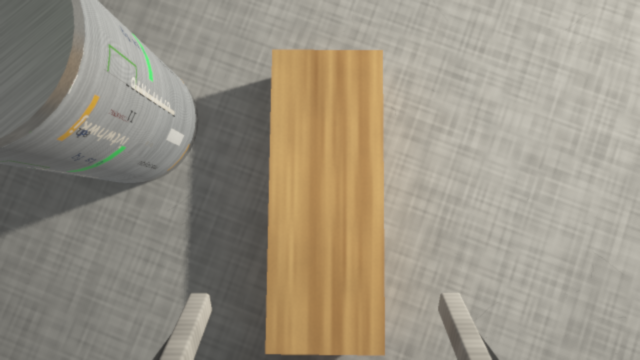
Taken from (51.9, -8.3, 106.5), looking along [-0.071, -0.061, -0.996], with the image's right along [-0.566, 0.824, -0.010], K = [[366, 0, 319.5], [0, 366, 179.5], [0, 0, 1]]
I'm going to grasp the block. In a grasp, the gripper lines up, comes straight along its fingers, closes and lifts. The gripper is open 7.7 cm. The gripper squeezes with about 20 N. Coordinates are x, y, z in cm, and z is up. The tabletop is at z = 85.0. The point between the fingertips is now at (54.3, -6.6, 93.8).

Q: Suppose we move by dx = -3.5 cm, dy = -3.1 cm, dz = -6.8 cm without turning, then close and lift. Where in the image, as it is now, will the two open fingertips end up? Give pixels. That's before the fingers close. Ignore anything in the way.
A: (240, 183) and (384, 182)

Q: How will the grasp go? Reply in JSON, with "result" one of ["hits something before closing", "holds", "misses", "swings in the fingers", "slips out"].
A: {"result": "holds"}

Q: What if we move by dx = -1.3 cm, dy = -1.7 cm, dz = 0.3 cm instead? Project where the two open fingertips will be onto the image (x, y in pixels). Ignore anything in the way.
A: (189, 242) and (418, 241)

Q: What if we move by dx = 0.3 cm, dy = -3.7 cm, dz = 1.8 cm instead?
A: (85, 250) and (344, 249)
